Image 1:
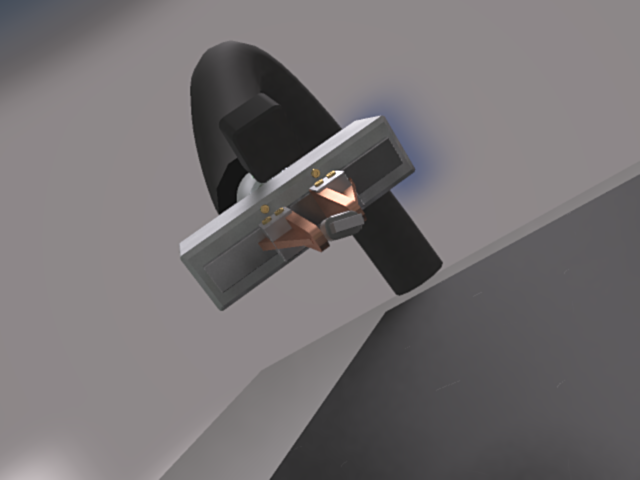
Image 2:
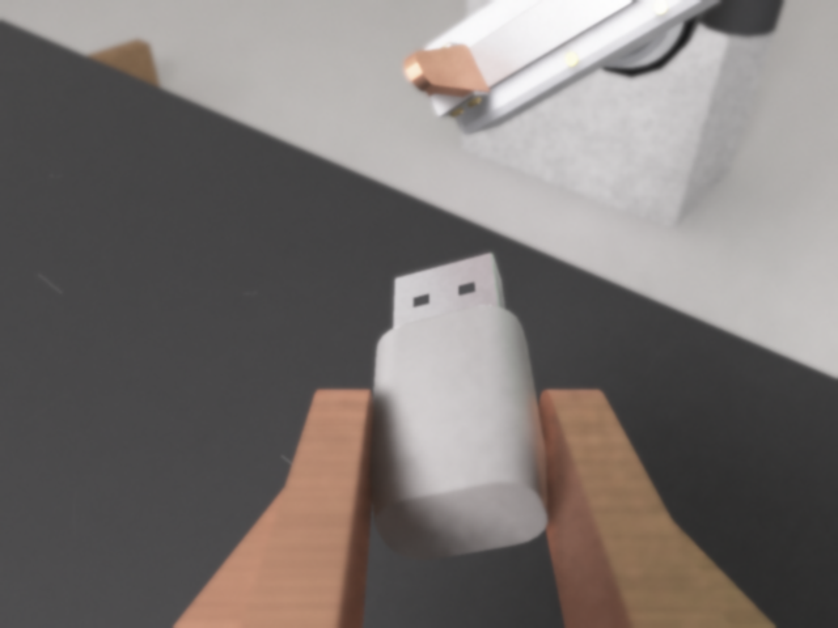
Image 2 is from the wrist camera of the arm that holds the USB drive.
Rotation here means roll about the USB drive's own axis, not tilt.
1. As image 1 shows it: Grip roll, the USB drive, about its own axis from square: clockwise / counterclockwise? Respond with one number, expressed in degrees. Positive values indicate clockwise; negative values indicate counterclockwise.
18.5

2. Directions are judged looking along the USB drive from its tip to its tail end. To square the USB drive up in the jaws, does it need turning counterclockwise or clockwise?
counterclockwise

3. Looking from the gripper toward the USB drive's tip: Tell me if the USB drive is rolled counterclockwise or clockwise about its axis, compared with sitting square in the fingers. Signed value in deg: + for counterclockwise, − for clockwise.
18.5

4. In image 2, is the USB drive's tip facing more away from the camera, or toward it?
away

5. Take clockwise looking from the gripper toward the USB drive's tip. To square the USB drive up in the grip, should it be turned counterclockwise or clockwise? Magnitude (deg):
clockwise, 18.5°
